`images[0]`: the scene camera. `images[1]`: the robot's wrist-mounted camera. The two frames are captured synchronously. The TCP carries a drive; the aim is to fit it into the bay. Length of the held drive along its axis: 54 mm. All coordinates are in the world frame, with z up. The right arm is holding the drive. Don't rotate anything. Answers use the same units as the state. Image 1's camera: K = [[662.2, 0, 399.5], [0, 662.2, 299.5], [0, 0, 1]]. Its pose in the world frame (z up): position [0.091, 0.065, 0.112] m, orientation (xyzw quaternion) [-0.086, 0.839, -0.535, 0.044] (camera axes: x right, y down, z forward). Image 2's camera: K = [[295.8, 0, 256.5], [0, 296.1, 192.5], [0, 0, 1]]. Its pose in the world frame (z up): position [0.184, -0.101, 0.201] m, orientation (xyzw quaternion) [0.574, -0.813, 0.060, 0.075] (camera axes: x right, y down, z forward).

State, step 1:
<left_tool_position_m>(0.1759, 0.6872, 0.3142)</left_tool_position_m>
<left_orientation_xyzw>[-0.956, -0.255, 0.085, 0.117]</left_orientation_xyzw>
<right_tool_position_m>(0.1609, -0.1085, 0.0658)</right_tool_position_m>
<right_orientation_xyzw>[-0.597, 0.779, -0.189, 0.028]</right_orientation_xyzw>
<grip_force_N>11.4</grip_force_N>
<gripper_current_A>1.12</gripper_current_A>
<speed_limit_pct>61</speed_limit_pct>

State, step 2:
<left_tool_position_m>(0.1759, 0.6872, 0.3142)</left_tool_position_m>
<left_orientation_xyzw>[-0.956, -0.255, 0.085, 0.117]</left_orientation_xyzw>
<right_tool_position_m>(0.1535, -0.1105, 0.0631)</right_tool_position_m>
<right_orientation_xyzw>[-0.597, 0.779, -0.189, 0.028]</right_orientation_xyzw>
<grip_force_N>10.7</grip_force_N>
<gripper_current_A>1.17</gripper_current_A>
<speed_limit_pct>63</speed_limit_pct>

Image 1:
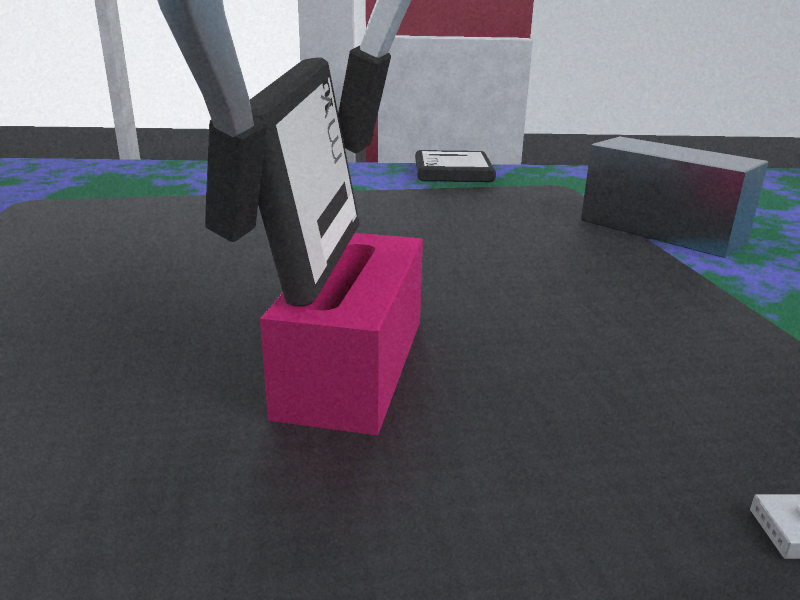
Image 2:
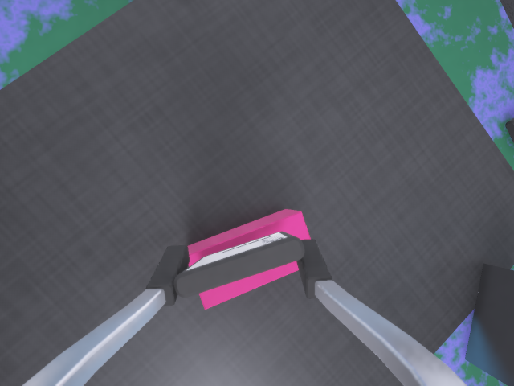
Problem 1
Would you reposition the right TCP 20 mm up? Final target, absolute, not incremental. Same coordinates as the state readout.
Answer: (0.1535, -0.1105, 0.0831)
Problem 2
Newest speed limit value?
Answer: 63%
